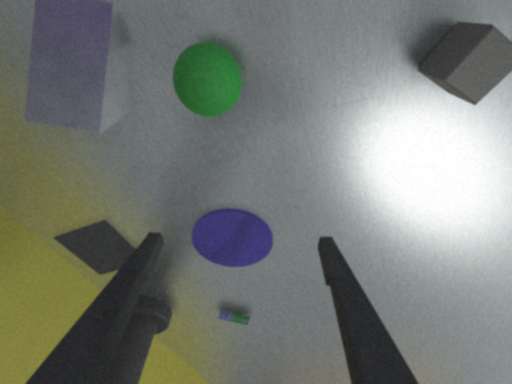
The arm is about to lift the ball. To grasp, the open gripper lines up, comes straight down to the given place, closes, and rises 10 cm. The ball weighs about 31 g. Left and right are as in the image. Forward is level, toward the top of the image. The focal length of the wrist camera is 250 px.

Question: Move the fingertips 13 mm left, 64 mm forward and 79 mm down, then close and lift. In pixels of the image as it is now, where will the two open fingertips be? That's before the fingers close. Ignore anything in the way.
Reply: (161, 84) and (292, 87)

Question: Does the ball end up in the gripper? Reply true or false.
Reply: true

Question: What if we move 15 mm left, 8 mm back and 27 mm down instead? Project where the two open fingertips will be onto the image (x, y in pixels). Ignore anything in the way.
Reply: (156, 215) and (286, 219)

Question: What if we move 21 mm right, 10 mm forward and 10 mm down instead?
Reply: (200, 214) and (353, 218)

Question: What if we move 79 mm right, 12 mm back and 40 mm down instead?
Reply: (292, 209) and (415, 212)

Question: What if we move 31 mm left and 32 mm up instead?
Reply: (75, 287) and (263, 292)
